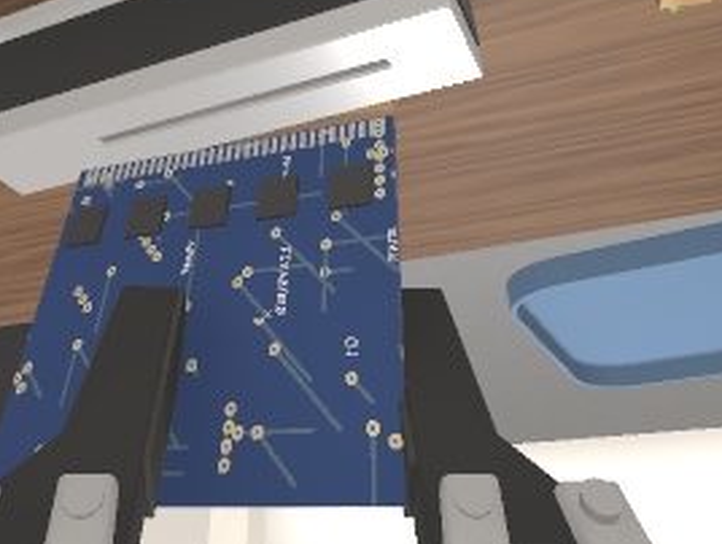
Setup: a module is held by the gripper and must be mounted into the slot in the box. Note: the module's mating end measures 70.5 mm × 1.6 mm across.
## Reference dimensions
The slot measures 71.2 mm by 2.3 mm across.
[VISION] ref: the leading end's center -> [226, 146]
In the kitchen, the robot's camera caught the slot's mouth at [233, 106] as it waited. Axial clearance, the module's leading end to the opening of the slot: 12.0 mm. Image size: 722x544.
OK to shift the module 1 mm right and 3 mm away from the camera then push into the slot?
No. Swing the module's rear end 3 degrees right, pivoting on its leading end. Twist it 3 degrees counterclockwise, as seen from its rear end. Then make that move, and guide it straight in.
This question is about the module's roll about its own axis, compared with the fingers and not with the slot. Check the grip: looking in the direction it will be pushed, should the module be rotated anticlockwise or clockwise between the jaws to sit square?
It should be rotated clockwise between the jaws.
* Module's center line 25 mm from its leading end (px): [207, 267]
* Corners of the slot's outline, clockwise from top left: [100, 139], [382, 61], [386, 67], [106, 144]
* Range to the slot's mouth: 15.6 cm
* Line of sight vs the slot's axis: 55 degrees
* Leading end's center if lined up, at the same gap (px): [229, 154]
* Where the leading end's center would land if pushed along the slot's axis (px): [231, 98]
